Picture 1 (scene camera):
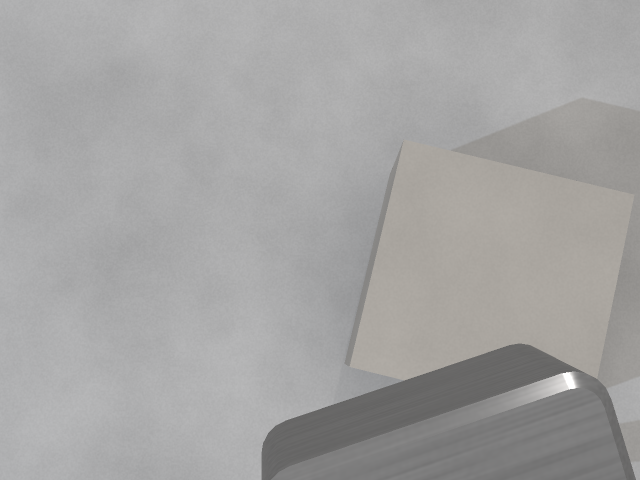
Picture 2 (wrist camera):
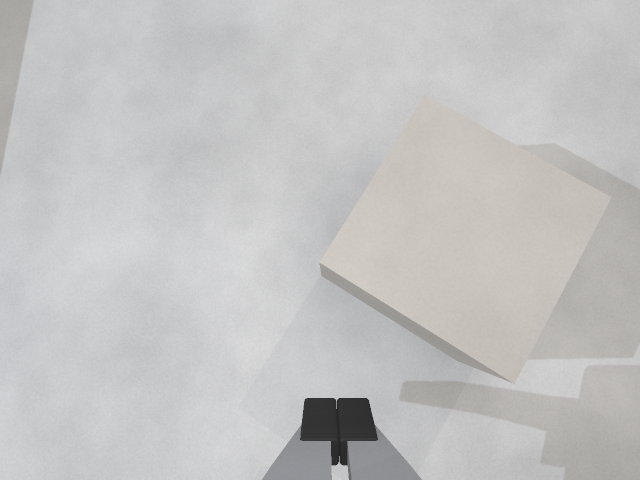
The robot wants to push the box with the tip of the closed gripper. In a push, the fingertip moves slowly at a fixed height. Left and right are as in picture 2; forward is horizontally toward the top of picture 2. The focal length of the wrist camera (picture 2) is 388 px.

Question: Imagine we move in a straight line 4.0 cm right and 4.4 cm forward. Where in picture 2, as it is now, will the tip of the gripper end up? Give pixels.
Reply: [442, 284]

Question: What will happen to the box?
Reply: It slides, and turns counterclockwise by about 20° (seen from above).
